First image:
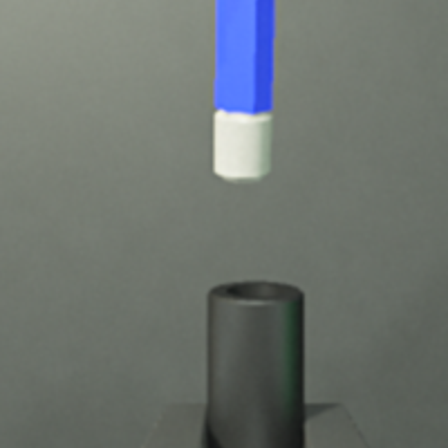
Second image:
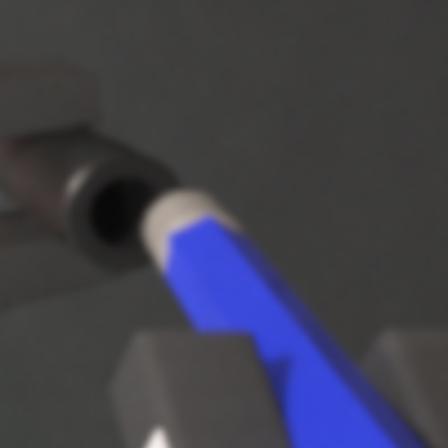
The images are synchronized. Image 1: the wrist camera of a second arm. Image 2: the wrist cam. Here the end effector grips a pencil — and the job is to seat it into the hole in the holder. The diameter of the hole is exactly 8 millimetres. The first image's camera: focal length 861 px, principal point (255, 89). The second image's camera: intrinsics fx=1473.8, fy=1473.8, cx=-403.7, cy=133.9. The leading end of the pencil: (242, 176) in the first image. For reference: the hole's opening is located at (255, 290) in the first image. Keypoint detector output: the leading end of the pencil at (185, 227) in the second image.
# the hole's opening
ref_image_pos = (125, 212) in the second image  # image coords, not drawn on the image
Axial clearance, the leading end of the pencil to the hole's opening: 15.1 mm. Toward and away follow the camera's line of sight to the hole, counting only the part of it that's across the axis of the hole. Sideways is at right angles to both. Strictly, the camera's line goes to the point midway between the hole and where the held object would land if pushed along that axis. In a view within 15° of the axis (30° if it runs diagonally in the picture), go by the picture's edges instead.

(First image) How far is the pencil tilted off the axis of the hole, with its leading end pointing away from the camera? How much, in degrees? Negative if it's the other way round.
+11.3

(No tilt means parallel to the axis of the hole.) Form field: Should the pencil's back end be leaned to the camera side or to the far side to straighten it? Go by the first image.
The back end should be leaned 11.3° to the far side.
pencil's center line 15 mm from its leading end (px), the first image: (244, 66)
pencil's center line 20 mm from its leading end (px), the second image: (232, 293)
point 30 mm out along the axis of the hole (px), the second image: (250, 287)
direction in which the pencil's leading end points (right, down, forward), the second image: [0.19, -0.21, 0.96]
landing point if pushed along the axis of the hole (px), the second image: (128, 195)
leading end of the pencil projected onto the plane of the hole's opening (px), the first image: (242, 289)

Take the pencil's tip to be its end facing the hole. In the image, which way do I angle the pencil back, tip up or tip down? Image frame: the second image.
Tip down
